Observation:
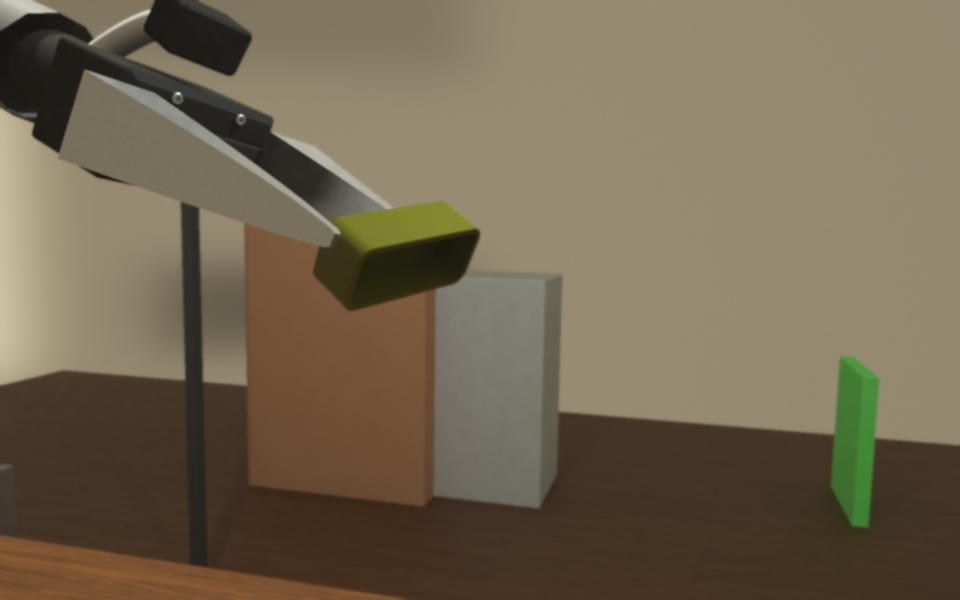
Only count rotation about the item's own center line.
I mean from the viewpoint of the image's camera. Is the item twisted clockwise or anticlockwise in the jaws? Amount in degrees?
Anticlockwise, 19°
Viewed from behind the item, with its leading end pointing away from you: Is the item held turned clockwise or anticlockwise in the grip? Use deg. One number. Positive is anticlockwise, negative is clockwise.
-19
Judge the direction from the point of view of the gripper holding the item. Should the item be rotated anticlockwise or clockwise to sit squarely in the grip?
Anticlockwise
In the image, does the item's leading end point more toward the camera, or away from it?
Toward
